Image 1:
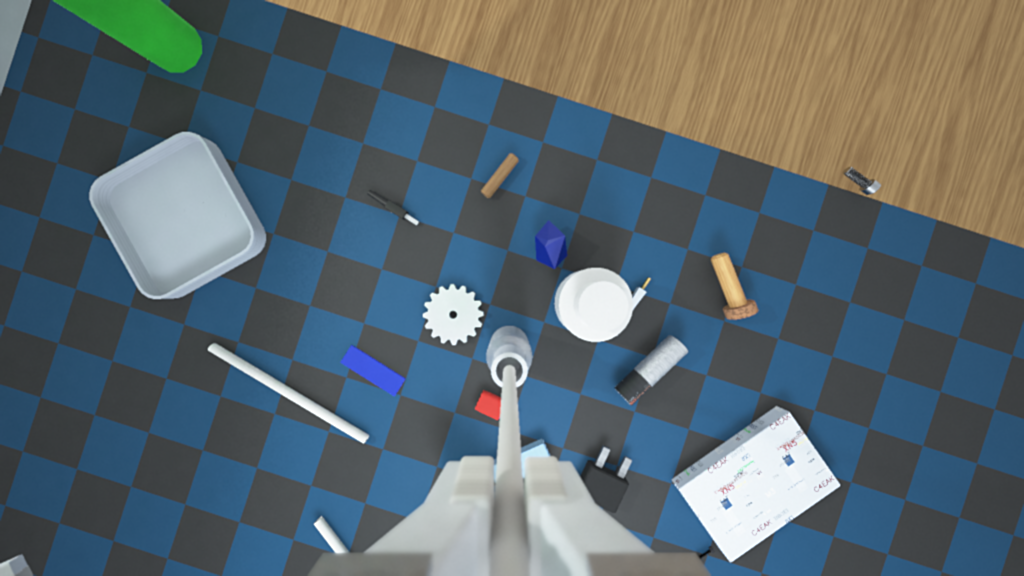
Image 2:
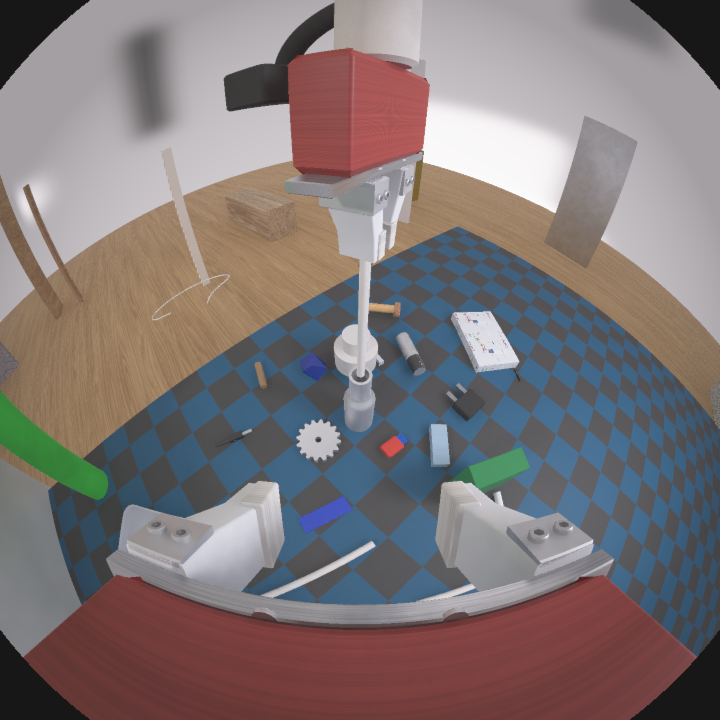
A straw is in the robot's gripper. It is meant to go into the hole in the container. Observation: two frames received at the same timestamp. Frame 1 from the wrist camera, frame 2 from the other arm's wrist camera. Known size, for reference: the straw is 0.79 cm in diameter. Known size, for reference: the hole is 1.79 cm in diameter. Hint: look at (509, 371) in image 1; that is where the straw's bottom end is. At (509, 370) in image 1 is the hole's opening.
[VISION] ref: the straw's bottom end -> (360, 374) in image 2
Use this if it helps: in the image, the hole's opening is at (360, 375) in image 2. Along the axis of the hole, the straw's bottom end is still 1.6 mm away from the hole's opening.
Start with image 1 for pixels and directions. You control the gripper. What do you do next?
It's lined up and straight, so guide it straight in.
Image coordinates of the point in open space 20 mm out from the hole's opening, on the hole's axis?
(509, 378)
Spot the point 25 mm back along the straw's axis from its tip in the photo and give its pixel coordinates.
(509, 381)
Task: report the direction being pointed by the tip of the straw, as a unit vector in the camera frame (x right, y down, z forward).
[0.00, 0.00, 1.00]
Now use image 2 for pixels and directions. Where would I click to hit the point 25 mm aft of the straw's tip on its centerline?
(361, 358)
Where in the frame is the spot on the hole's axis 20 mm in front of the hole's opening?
(361, 362)
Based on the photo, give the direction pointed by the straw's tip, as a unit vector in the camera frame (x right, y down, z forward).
[-0.02, 0.62, 0.78]
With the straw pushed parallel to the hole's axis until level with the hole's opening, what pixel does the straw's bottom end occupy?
(360, 375)
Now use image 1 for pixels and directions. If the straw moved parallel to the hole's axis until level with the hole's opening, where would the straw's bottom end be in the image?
(509, 370)
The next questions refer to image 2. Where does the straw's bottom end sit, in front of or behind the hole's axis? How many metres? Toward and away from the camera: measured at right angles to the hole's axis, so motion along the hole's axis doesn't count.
0.000 m
